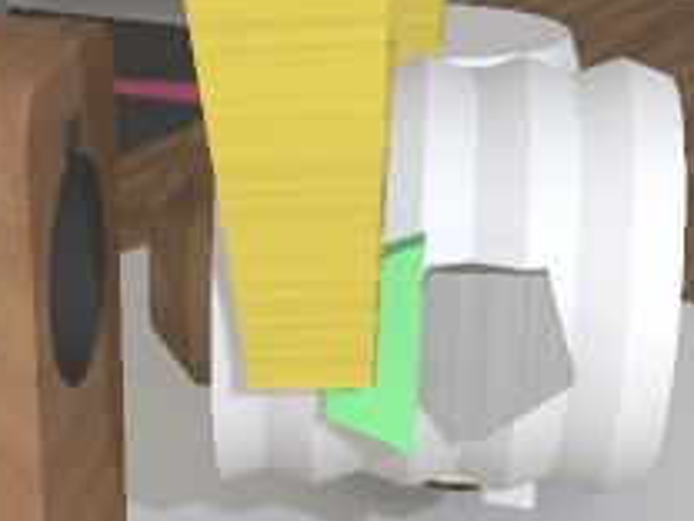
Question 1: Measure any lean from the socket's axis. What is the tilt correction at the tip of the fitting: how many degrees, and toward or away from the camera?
5° away from the camera

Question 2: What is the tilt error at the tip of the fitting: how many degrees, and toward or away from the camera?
5° toward the camera

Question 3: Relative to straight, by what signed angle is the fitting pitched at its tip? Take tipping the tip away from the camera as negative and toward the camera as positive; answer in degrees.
+5°

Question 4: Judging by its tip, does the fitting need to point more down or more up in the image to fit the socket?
up

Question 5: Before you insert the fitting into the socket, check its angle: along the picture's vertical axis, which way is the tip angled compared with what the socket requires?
Down

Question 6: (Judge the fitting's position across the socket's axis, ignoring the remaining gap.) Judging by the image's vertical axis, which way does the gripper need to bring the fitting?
Down

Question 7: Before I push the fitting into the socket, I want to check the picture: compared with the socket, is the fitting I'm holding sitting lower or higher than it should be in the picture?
higher

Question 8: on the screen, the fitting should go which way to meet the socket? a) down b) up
a
